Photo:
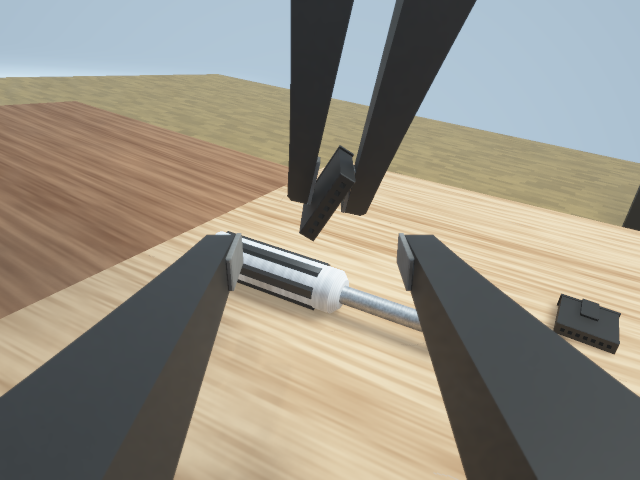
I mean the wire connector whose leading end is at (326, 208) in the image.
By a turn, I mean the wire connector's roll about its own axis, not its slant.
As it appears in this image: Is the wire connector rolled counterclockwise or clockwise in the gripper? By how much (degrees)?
clockwise, 20°
